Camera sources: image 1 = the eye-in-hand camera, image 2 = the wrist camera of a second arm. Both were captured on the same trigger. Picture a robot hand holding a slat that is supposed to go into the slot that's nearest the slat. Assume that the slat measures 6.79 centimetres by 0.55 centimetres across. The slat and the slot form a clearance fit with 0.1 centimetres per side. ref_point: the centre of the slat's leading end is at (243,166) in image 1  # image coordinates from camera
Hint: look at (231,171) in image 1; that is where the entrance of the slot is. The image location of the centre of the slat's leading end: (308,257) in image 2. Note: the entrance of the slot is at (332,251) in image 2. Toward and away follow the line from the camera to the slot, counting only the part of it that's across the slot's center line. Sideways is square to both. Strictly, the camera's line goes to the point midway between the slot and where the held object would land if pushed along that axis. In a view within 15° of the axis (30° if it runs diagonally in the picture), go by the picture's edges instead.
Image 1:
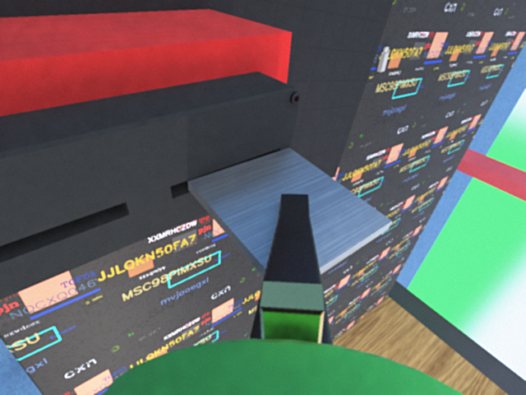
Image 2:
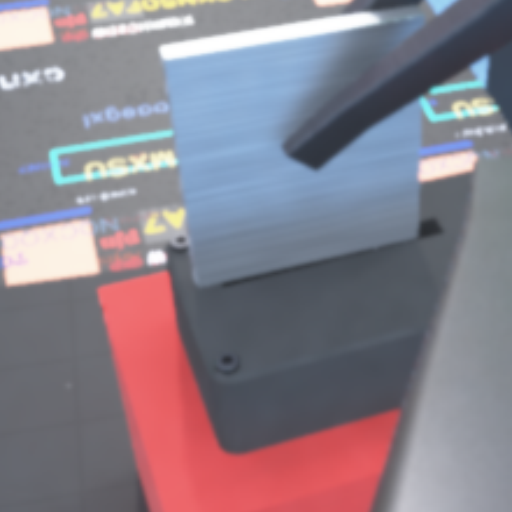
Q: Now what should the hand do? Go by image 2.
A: Tilt the slat's back end 3.4° nearer to the camera, pivoting on its leading end. Shift the slat 7.3 mm to the right and 2.7 mm further from the camera. Then push it straight in.
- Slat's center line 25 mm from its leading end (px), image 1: (271,191)
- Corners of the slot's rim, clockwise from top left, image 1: (170,186), (280,147), (279,158), (172,198)
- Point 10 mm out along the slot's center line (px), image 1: (241,179)
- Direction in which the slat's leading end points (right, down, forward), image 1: [-0.61, -0.56, 0.56]
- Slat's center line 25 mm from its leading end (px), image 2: (304,189)
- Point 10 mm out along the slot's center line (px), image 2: (332,226)
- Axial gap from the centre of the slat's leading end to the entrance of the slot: 0.3 mm
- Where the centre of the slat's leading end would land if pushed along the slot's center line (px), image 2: (308,257)
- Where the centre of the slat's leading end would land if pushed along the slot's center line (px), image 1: (243,166)
